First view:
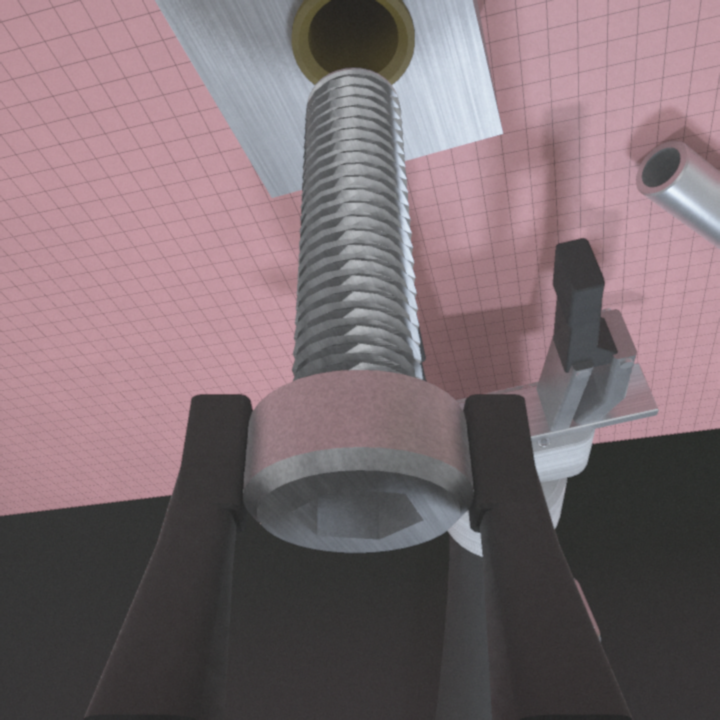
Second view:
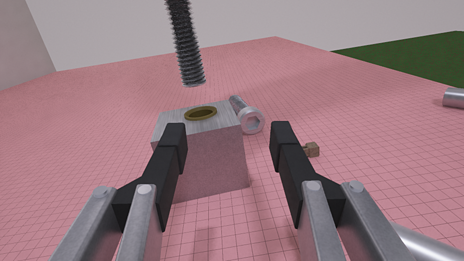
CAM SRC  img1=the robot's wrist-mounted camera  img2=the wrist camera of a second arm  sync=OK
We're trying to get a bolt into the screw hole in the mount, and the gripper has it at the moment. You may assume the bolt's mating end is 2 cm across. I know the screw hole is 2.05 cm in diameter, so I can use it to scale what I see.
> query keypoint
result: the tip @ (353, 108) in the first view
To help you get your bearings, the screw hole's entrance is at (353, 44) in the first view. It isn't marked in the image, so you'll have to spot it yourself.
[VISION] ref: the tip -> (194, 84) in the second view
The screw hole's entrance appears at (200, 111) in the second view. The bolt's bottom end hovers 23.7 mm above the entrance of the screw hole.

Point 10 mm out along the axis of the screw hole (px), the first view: (353, 70)
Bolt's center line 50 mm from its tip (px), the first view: (355, 295)
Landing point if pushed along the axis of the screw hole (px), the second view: (200, 111)
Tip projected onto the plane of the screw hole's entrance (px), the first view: (353, 43)
